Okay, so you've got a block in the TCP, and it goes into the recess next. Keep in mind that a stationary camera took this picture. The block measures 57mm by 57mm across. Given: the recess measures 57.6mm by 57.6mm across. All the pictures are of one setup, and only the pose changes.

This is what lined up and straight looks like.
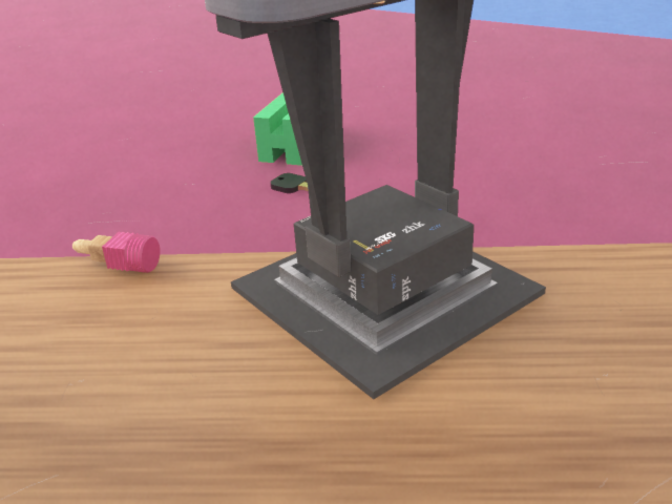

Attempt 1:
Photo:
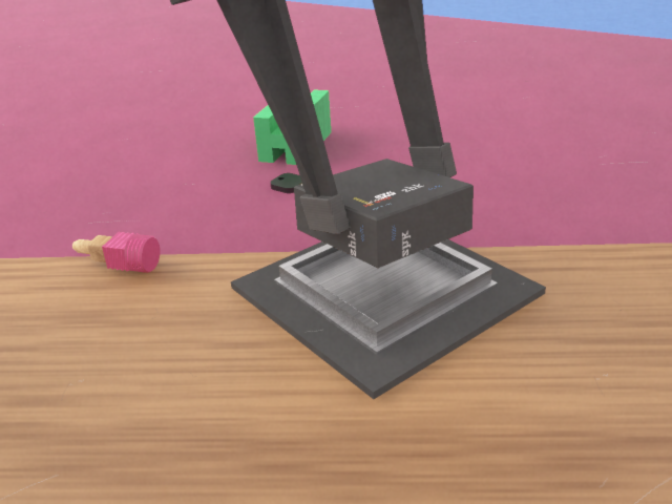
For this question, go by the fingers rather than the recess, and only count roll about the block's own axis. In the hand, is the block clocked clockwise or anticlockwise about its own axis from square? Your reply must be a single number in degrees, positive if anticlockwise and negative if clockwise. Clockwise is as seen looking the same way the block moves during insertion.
0
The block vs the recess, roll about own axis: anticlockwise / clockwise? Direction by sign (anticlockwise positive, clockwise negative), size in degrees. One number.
0
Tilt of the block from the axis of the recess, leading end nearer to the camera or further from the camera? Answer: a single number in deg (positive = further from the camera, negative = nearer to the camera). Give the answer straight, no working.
-6
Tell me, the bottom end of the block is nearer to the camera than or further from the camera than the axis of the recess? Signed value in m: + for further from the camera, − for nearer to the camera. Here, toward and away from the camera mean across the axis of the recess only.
0.008
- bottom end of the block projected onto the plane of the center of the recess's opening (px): (384, 258)

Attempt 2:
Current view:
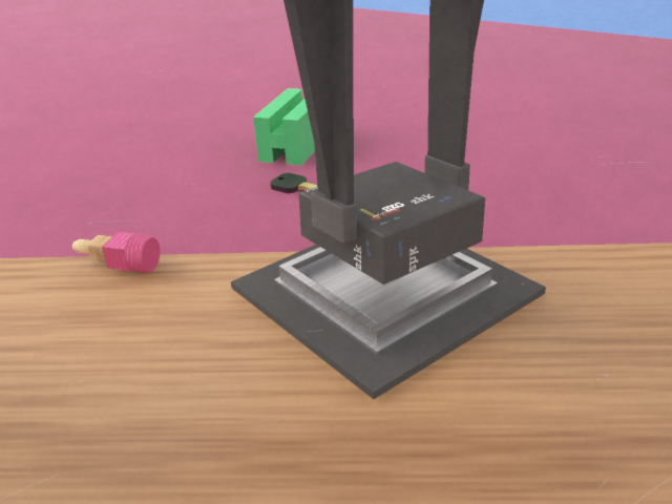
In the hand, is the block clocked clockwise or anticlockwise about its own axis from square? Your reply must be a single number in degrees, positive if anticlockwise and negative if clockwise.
0
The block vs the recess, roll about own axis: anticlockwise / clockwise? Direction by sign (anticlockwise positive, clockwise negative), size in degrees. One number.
-1
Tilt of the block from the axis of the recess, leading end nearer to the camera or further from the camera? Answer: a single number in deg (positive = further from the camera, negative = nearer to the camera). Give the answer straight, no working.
-3
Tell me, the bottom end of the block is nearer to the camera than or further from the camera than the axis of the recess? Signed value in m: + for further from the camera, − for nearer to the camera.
-0.003
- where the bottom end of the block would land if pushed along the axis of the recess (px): (390, 270)

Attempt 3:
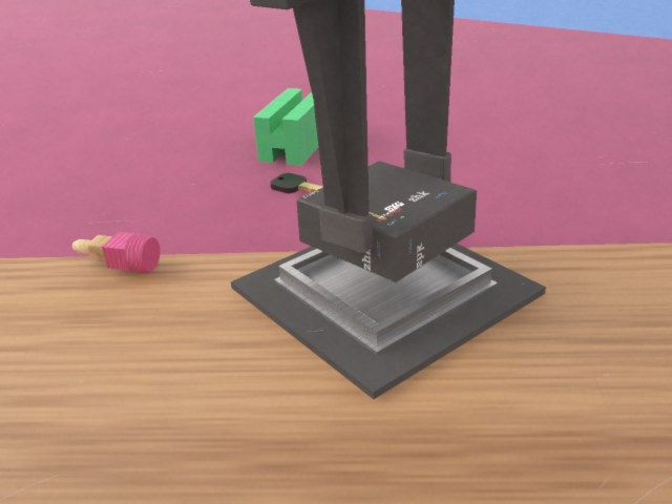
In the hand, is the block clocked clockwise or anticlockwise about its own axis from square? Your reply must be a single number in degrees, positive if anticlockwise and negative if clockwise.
-7
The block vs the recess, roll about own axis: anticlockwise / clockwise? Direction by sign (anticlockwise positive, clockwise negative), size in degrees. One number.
8
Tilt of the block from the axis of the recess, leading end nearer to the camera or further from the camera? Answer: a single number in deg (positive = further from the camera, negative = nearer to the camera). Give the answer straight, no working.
-2
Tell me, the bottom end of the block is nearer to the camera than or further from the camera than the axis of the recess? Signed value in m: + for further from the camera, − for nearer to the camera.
0.006
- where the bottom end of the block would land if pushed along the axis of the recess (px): (387, 260)

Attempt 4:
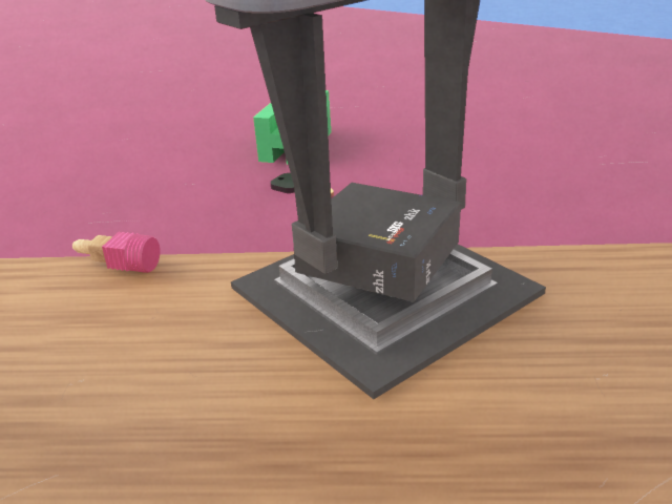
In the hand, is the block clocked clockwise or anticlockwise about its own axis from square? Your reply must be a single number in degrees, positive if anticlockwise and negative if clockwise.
24
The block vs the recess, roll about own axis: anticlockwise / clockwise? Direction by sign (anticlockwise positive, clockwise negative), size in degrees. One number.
24
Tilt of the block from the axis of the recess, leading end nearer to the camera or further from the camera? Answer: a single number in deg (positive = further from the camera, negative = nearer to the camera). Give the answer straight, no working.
-2
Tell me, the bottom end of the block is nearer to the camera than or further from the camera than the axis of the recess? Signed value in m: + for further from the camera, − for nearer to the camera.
0.002
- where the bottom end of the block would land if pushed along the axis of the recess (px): (379, 264)

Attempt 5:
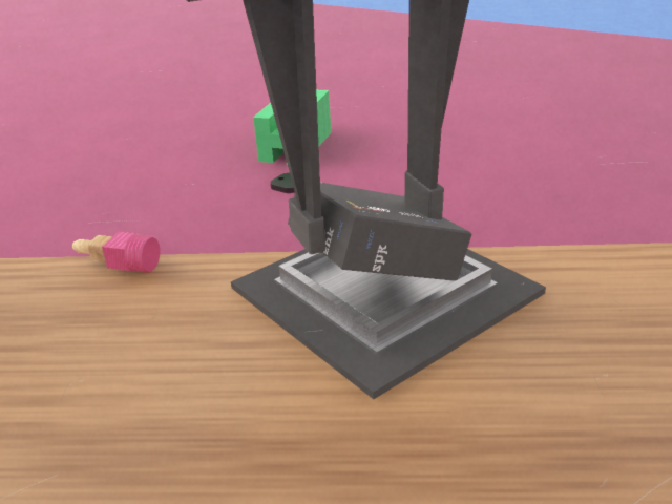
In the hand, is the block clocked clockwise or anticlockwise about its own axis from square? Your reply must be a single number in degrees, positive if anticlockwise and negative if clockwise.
1
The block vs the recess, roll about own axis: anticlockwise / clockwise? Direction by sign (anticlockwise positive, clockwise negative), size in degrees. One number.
-14
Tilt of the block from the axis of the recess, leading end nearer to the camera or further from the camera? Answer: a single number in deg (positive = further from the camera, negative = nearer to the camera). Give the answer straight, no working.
-17
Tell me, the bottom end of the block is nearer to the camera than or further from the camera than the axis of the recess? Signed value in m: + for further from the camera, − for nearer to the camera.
-0.010
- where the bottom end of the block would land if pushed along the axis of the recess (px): (370, 279)

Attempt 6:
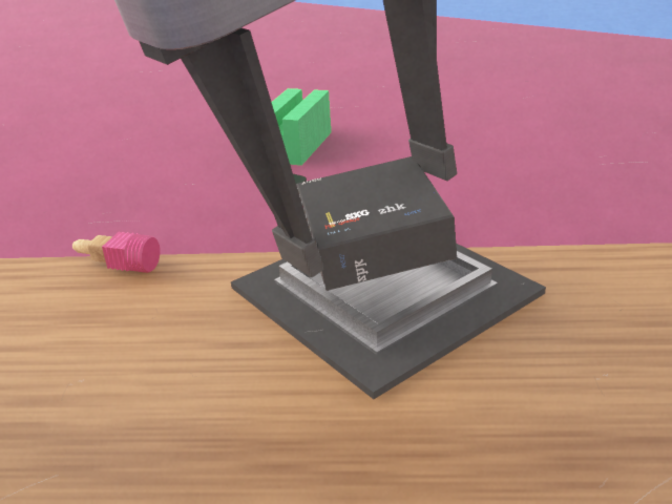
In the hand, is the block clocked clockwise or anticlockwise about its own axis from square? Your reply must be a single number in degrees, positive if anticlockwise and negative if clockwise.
-28
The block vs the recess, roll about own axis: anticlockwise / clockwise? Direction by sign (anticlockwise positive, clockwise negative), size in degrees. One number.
-28
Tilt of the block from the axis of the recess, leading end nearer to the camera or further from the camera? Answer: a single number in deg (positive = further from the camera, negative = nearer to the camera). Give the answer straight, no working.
5
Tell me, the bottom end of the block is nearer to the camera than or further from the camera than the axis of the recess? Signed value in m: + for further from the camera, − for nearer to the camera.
0.000
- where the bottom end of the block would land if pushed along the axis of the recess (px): (376, 267)

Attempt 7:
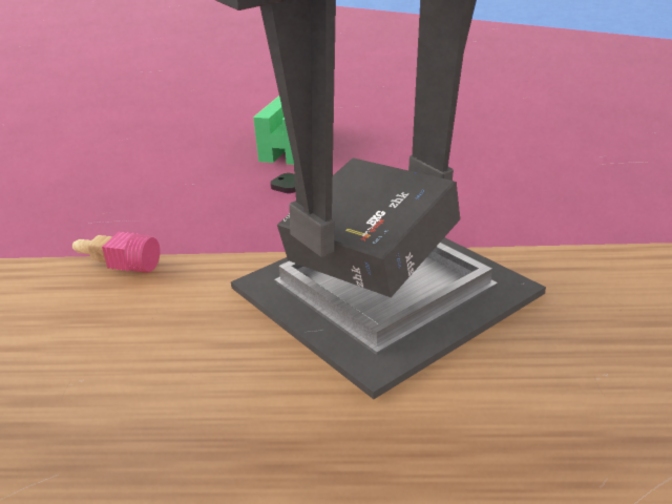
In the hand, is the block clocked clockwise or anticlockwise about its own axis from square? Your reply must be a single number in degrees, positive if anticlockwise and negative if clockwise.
13
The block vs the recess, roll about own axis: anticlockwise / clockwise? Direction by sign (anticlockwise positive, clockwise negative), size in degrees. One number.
13
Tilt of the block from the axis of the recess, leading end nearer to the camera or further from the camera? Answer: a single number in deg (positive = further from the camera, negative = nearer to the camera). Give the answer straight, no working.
8
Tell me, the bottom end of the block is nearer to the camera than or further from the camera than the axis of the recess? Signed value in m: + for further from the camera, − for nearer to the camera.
0.002
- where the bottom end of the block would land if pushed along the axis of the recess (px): (375, 265)
